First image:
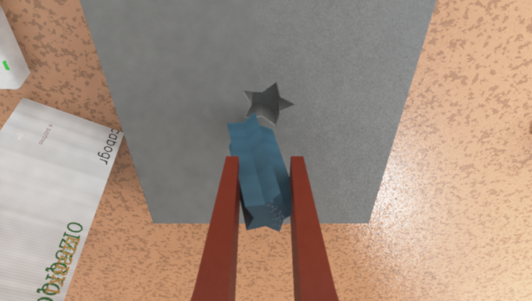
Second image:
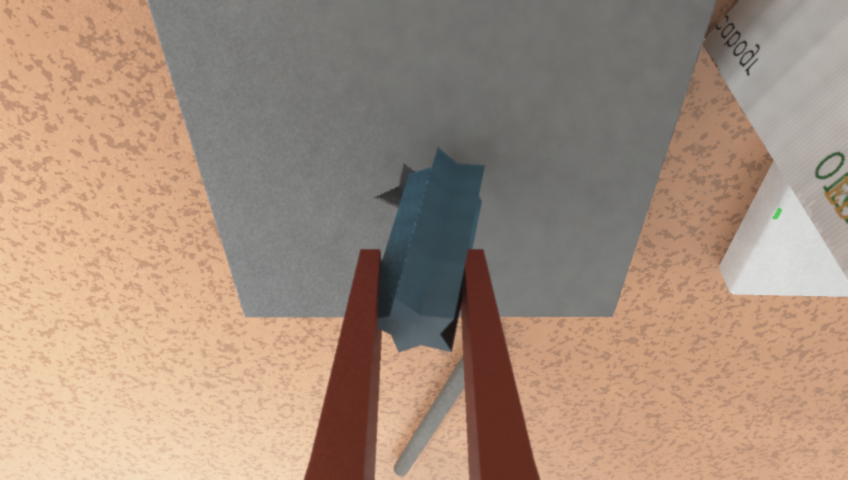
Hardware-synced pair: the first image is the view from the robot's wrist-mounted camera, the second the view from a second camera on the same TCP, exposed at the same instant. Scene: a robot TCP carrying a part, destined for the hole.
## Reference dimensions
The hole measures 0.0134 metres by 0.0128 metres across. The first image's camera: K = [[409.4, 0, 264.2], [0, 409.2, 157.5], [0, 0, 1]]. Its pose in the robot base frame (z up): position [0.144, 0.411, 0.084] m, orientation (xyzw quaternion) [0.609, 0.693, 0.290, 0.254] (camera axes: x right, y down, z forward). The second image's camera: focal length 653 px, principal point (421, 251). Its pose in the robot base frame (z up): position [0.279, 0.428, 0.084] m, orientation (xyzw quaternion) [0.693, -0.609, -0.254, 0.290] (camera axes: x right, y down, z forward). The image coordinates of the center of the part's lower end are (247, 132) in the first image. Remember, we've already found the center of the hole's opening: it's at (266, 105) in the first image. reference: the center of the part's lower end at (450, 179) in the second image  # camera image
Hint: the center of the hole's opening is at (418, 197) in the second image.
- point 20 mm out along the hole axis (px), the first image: (267, 161)
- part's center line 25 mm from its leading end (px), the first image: (267, 202)

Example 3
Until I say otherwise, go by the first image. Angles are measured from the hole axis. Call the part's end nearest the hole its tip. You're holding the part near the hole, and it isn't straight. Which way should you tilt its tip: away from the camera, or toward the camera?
toward
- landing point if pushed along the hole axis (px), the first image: (248, 124)
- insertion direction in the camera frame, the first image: [0.00, -0.71, 0.70]
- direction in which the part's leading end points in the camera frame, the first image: [-0.20, -0.65, 0.74]

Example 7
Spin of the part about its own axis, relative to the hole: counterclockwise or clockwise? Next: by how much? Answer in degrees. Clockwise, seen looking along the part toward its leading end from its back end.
clockwise, 0.1°

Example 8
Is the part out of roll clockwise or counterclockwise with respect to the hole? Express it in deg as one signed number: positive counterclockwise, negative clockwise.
-0.1

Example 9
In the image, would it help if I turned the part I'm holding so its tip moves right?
Yes

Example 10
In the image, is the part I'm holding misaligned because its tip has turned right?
No
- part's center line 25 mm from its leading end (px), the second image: (417, 307)

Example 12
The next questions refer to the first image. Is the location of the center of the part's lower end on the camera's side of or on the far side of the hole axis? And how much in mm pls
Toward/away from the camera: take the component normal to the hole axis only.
far side, 6.6 mm

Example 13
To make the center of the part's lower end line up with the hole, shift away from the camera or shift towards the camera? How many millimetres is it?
towards, 6.6 mm
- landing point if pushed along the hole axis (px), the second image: (449, 166)
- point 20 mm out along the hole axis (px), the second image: (418, 287)
